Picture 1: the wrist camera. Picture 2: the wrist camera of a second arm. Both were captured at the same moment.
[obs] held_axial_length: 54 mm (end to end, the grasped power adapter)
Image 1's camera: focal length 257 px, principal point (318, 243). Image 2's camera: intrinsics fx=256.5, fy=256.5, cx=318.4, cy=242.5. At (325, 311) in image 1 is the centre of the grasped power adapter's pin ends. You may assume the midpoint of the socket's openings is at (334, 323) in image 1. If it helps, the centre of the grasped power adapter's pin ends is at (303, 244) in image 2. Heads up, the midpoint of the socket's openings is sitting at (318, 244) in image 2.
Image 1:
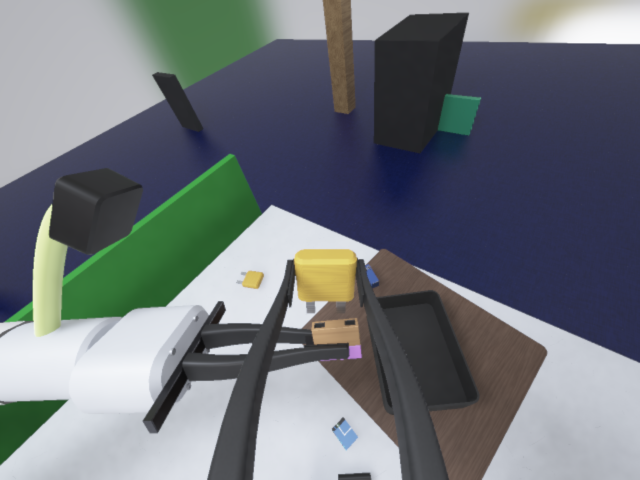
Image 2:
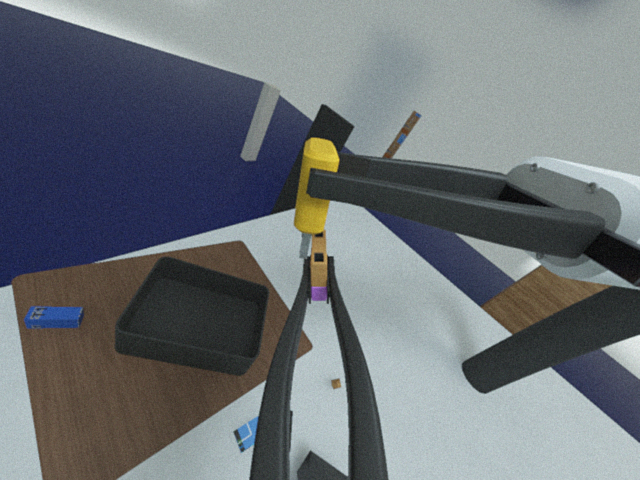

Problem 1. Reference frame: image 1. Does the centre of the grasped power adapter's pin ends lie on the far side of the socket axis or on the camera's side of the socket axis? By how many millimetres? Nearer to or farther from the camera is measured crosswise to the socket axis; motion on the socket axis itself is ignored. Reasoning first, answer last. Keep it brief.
Image 1: leading end at (325, 311), socket at (334, 323)
Image 2: leading end at (303, 244), socket at (318, 244)
Let g be the gap along the axis, d the offset away from image 1's camera, and s the offset to the right in image 1
s ≈ -5.0 mm
In image 1 it looks 9.3 mm out along the axis: 0.75 g + 0.66 d + 0.01 s = 9.3
In image 2 it looks -8.4 mm across the axis (right is positive): -1.0 d - 0.09 s = -8.4
Solving: g = 4.7 mm, d = 8.8 mm
=> 8.8 mm to the far side
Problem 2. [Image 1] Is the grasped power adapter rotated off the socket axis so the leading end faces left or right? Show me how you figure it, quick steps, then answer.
Leading end at (325, 311)
50 mm back along its center line: (325, 258)
If it were straight, that would be at (316, 251)
The difference has a component of 8.1 px right
At about 1.54 px/mm, that's 8.1 / 1.54 = 5.3 mm
Its rear end leans asin(5.3 / 50) = 6° that way, so its leading end points left
=> left
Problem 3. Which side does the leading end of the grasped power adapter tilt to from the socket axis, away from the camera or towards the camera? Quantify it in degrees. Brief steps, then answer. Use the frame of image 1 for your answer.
Leading end at (325, 311)
50 mm back along its center line: (325, 258)
If it were straight, that would be at (316, 251)
The difference has a component of 6.6 px towards the camera
At about 0.69 px/mm, that's 6.6 / 0.69 = 9.6 mm
Its rear end leans asin(9.6 / 50) = 11° that way, so its leading end points away from the camera
=> 11 degrees away
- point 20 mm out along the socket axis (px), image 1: (331, 301)
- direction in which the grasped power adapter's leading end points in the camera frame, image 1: [0.02, 0.82, 0.57]
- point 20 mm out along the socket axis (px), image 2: (318, 215)
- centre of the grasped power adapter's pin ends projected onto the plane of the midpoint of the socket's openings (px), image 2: (304, 251)
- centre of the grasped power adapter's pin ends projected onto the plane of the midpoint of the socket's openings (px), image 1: (326, 316)
